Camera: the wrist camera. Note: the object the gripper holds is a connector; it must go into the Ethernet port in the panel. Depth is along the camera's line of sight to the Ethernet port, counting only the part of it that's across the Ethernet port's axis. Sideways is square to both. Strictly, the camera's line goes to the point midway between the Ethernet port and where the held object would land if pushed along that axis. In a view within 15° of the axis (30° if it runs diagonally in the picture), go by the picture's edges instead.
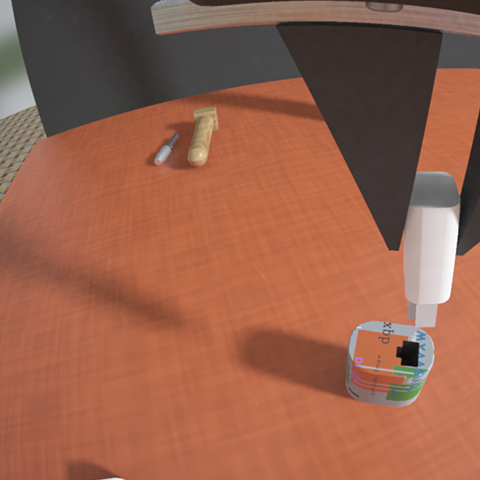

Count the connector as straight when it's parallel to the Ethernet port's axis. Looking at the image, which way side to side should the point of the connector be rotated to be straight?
Left
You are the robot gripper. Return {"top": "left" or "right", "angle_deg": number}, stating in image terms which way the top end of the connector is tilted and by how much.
{"top": "left", "angle_deg": 8}
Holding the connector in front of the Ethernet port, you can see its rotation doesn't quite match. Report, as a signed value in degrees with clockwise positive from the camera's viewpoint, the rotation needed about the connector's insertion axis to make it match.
+5 degrees
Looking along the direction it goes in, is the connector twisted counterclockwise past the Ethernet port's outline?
Yes.
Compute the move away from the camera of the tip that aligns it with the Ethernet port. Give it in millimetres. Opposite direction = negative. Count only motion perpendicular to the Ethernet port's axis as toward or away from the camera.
0.6
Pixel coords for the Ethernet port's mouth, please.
(410, 353)
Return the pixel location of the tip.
(423, 314)
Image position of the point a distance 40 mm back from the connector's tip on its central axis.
(430, 217)
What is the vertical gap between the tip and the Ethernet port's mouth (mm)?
27.7 mm
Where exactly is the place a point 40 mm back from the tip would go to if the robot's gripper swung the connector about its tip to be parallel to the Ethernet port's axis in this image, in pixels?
(451, 222)
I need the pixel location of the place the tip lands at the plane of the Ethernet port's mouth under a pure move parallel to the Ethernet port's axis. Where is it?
(410, 355)
